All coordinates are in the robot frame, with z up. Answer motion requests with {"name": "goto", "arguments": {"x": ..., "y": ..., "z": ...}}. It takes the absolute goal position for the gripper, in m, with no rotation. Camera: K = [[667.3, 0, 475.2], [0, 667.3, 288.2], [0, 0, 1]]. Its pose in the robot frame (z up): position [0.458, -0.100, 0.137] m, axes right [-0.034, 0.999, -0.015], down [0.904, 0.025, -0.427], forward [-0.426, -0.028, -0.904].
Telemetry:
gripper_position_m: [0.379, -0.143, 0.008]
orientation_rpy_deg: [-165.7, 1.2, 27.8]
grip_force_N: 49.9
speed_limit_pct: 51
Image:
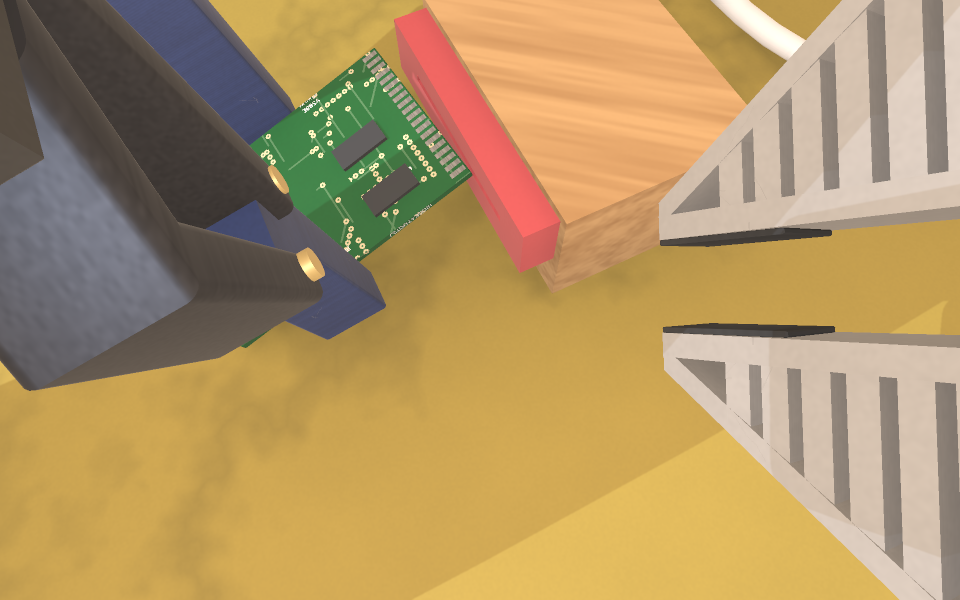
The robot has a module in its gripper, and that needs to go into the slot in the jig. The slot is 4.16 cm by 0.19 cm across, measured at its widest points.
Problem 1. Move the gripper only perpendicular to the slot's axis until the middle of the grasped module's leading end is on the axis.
{"name": "goto", "arguments": {"x": 0.390, "y": -0.137, "z": 0.008}}
